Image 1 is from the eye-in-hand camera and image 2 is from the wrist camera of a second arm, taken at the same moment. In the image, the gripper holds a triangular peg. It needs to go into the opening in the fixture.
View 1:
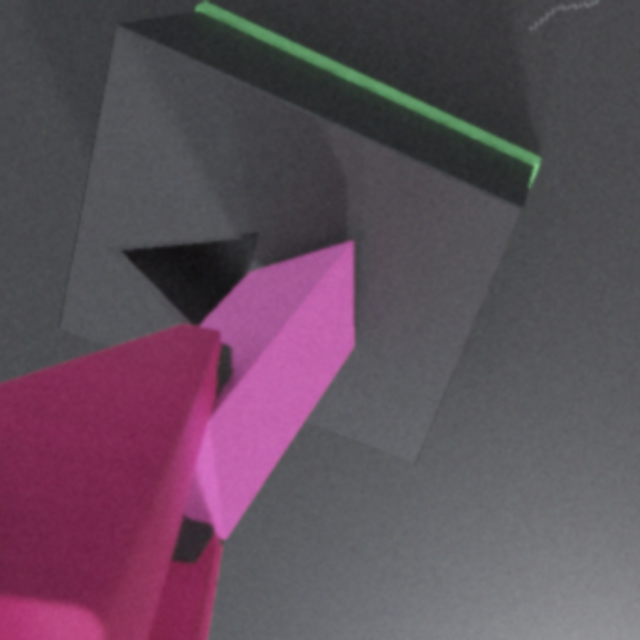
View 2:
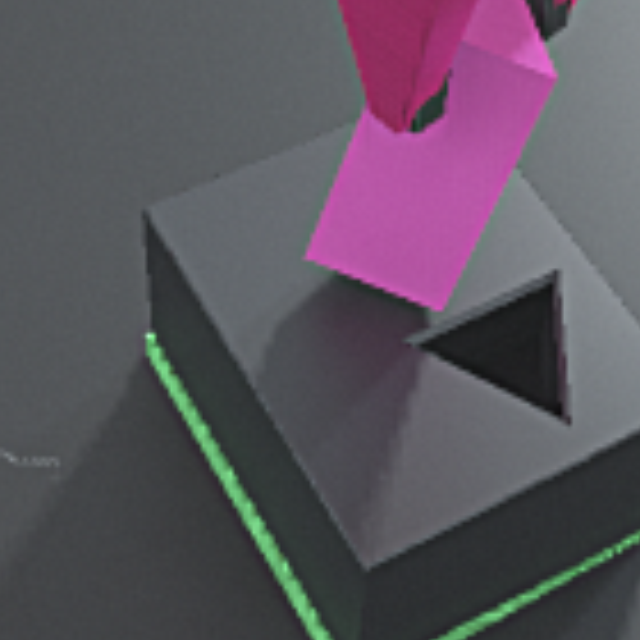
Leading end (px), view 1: x=318, y=288
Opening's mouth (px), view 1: x=195, y=283
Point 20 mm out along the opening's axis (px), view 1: x=147, y=325
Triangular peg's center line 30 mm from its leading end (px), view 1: x=239, y=388
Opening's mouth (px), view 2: x=510, y=343
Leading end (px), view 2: x=383, y=255
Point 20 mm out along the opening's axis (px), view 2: x=524, y=260
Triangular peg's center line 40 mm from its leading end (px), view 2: x=467, y=67
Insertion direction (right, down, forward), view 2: [-0.03, 0.65, 0.76]
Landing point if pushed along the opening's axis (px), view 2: x=382, y=267
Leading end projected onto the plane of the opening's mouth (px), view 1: x=323, y=282
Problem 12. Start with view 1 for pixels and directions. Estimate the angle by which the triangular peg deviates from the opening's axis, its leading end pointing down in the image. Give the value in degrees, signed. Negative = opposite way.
-10
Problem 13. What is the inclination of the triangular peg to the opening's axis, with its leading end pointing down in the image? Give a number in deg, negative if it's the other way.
-10
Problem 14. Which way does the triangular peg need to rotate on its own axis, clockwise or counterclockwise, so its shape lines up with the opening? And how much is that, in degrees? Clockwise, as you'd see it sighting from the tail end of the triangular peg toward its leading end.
Clockwise, 14°
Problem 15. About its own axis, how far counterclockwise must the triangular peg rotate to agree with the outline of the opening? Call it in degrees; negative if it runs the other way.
-14
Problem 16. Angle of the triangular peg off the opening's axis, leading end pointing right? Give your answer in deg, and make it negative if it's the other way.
9
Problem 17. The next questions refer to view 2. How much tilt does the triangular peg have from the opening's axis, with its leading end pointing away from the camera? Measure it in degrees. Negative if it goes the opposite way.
-5
